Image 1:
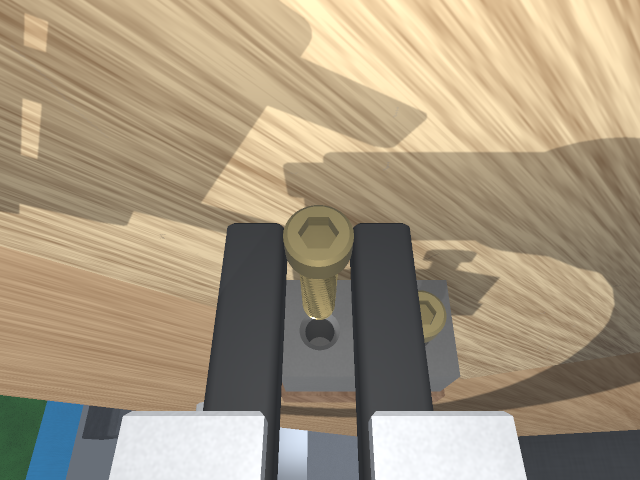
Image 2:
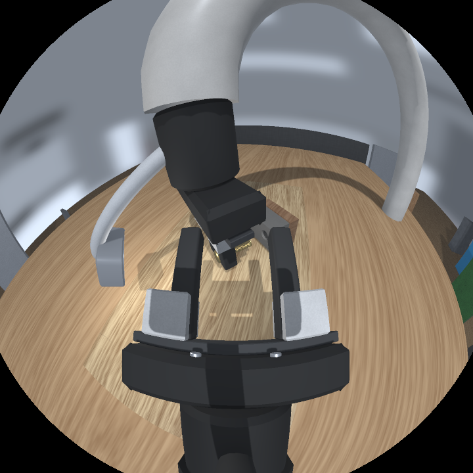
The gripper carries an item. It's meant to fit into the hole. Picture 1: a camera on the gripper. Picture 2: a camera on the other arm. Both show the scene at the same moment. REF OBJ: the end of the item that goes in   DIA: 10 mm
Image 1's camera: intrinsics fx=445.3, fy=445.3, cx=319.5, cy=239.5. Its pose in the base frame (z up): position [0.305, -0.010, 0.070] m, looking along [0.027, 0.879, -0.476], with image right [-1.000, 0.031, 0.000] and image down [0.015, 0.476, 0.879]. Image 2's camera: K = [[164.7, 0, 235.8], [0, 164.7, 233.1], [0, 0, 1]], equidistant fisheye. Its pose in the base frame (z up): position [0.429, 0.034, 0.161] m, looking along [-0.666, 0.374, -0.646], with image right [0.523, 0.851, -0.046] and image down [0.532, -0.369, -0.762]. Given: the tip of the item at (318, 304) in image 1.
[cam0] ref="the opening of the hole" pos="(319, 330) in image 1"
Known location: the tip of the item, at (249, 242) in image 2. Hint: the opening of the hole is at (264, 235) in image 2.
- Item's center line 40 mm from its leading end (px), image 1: (318, 243)
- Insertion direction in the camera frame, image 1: [0.00, 0.48, 0.88]
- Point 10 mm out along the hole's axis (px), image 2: (258, 238)
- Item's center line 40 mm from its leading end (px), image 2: (220, 255)
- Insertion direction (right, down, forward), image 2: [0.87, -0.35, 0.35]
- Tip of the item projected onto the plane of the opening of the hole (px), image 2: (264, 235)
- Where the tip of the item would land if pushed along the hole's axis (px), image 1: (319, 327)

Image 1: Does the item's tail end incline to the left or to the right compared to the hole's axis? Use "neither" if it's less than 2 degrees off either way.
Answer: neither

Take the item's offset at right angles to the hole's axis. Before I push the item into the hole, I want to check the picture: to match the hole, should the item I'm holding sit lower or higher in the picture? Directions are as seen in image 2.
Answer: higher
